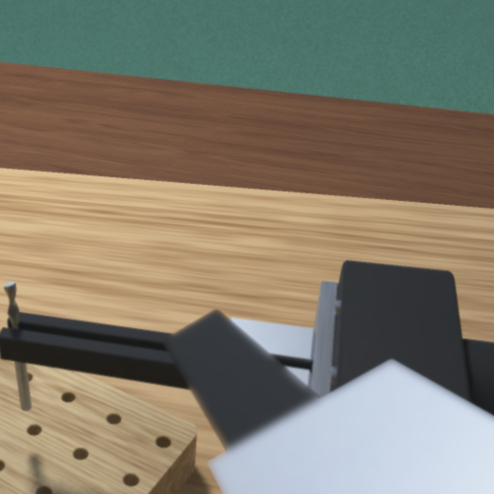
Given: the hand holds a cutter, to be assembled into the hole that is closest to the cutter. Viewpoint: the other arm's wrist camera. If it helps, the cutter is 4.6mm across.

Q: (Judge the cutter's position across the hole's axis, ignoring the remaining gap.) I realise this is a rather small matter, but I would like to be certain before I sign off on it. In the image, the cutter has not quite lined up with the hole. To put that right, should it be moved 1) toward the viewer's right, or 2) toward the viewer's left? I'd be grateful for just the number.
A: 1

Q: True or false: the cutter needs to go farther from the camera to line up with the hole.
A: True
